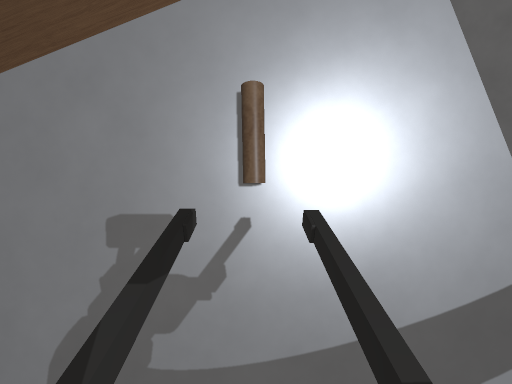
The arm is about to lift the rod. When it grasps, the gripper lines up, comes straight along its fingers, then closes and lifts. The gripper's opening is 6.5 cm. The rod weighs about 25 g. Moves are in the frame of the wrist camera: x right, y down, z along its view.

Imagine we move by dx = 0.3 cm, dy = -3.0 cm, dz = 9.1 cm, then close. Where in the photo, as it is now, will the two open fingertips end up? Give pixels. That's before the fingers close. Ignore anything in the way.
(223, 177) and (286, 178)

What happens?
It's held firmly, and lifts cleanly.

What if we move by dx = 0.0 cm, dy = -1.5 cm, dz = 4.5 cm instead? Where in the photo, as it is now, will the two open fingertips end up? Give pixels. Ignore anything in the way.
(211, 191) and (291, 192)

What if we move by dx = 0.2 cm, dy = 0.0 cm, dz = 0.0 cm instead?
(199, 216) and (306, 217)

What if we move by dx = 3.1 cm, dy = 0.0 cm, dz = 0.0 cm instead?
(246, 216) and (352, 217)

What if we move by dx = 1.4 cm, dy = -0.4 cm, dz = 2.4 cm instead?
(224, 206) and (314, 207)
